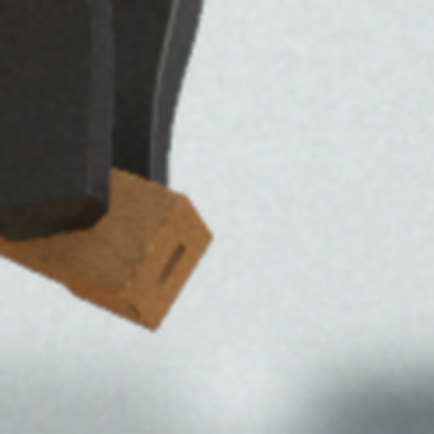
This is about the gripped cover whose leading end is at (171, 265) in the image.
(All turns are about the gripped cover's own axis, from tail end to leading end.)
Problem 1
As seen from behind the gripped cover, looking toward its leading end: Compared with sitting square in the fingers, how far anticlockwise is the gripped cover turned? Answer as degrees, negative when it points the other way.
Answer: +8

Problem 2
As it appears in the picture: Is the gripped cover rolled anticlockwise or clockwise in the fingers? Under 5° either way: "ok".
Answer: Clockwise
